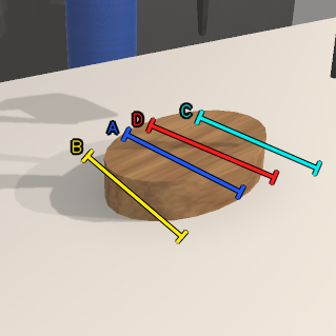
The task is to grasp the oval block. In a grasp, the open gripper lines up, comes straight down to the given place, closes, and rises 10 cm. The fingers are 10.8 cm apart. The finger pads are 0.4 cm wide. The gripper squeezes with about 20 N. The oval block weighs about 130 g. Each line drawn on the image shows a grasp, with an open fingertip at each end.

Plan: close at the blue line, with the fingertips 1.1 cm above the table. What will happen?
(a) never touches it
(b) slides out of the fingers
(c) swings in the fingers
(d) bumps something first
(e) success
e
